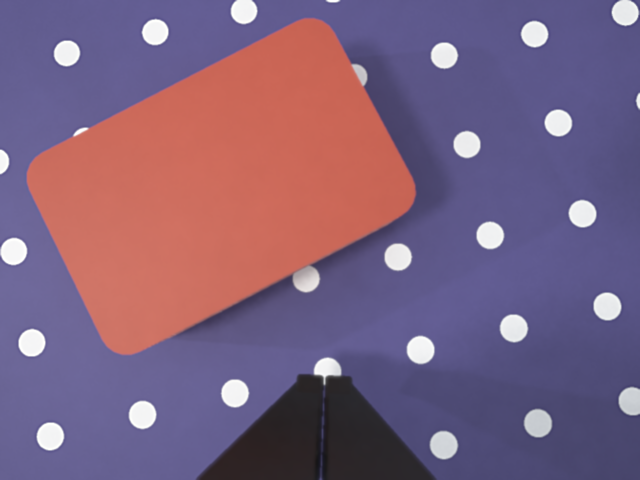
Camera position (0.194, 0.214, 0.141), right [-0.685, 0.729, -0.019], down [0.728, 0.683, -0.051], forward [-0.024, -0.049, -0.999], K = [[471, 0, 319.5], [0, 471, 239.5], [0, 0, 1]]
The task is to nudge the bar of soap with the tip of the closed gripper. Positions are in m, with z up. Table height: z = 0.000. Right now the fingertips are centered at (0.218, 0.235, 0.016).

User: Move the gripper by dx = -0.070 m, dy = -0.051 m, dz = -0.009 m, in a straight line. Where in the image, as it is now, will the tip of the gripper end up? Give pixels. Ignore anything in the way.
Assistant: (362, 76)

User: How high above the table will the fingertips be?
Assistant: 0.007 m

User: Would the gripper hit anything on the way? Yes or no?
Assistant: Yes
